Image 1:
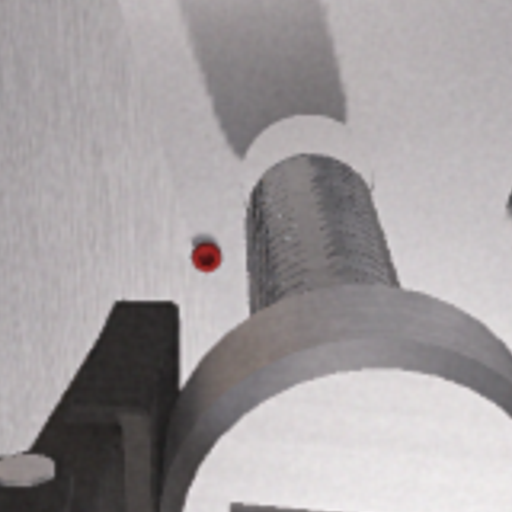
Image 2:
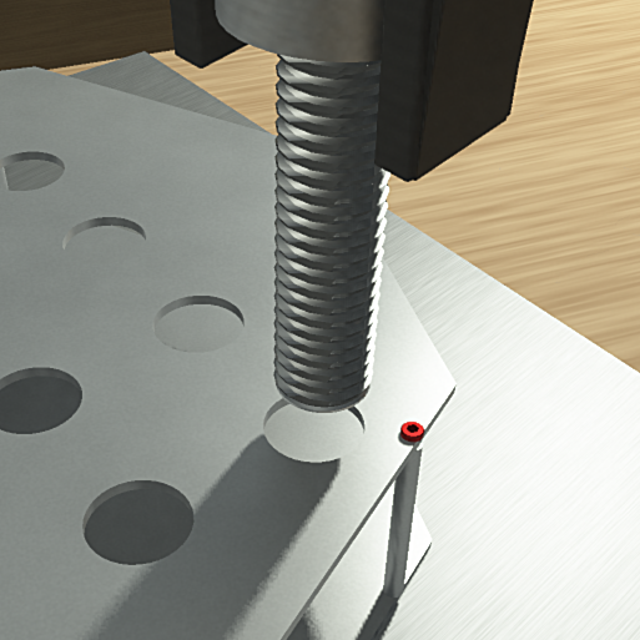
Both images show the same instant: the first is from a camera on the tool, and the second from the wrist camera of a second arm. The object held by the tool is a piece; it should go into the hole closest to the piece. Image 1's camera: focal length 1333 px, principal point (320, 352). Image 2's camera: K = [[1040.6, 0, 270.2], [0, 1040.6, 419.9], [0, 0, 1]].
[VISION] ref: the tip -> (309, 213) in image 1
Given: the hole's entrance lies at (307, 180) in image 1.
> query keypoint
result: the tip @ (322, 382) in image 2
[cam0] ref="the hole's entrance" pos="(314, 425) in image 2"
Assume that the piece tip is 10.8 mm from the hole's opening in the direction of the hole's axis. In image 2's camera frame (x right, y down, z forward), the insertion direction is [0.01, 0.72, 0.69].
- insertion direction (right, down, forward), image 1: [-0.06, -0.40, 0.91]
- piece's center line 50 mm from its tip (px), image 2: (332, 159)
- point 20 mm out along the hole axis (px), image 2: (316, 352)
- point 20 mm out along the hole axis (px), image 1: (315, 220)
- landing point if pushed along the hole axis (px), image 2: (321, 421)
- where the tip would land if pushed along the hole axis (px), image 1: (305, 192)
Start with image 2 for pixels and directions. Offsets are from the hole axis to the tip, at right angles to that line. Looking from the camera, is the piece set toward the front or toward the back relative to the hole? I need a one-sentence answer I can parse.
It is set toward the back.
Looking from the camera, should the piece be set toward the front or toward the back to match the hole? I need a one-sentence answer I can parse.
It should be set toward the front.
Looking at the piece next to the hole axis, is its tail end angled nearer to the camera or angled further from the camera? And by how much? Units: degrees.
further, 1°
